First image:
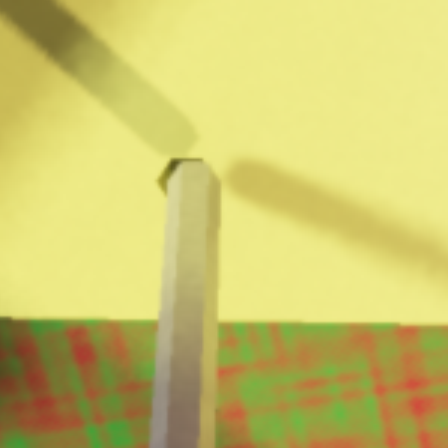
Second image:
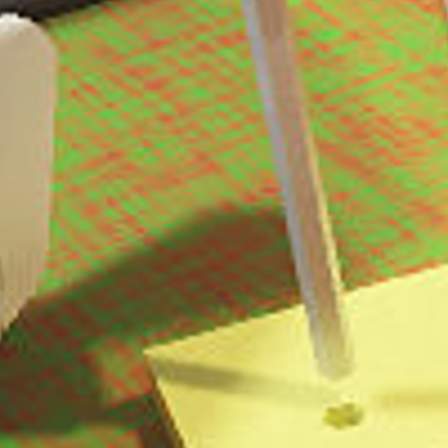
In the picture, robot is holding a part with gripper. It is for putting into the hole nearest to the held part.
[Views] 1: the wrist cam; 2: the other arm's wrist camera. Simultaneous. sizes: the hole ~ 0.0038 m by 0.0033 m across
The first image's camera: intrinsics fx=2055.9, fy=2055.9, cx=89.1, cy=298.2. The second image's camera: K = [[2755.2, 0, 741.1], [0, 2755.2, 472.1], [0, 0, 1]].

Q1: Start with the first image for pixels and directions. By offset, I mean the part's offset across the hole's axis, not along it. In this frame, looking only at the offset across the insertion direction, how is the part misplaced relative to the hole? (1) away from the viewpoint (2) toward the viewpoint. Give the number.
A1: 2
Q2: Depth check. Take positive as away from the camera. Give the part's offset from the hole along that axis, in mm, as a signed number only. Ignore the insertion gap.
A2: -1.9
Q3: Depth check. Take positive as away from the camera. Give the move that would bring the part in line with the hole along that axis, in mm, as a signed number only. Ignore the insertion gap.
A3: +1.9
